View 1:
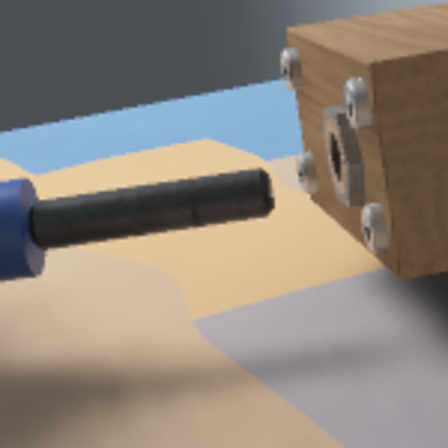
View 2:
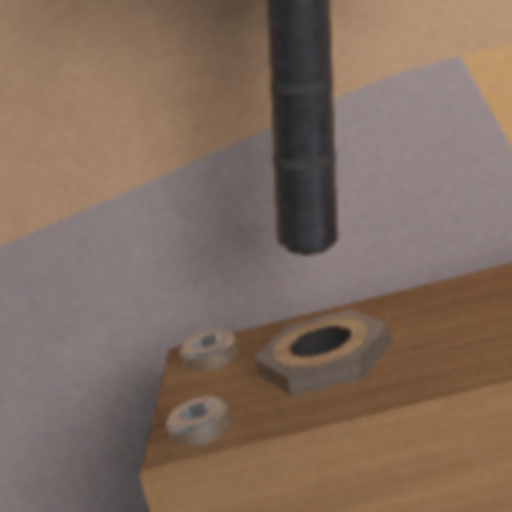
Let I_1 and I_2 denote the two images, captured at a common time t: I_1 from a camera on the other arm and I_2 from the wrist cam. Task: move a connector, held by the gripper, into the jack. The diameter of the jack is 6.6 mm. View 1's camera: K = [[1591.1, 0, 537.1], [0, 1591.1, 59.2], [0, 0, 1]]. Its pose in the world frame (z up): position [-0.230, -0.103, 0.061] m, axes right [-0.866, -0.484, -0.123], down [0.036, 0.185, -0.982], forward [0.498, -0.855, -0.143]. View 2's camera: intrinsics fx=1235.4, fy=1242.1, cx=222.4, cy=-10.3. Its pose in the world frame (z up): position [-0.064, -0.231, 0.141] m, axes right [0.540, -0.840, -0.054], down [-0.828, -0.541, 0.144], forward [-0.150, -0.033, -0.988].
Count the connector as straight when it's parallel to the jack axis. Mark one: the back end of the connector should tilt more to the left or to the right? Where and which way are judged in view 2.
left
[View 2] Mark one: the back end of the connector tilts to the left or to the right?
right
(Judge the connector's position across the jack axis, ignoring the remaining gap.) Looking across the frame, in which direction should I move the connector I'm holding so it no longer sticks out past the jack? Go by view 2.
To the left.
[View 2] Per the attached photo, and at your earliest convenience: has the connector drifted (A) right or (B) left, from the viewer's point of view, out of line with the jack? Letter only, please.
A
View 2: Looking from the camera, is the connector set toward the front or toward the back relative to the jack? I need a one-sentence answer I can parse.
It is set toward the back.
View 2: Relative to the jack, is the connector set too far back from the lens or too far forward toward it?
Too far back from the lens, 3 mm.
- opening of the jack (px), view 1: [336, 156]
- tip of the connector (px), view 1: [271, 191]
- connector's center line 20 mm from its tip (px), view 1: [112, 214]
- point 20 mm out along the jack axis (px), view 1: [178, 186]
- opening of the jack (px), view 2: [320, 341]
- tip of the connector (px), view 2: [307, 247]
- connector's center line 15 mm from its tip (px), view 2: [302, 102]
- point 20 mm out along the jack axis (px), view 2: [266, 153]
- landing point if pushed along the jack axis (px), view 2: [330, 326]
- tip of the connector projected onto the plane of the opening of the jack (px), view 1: [337, 178]
